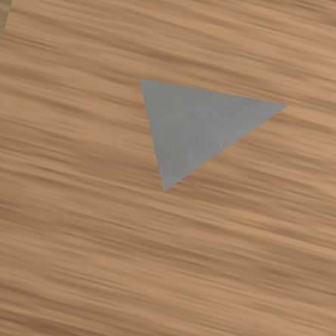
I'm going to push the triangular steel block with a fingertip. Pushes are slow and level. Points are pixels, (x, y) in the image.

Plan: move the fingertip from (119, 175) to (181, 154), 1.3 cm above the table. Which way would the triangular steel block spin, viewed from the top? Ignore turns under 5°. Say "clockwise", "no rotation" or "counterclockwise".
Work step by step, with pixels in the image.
In the image, it goes mostly right.
The center of mass is at (198, 125).
The push's line passes below the center of mass.
Pushing right, below the center of mass, turns it counterclockwise.
Answer: counterclockwise
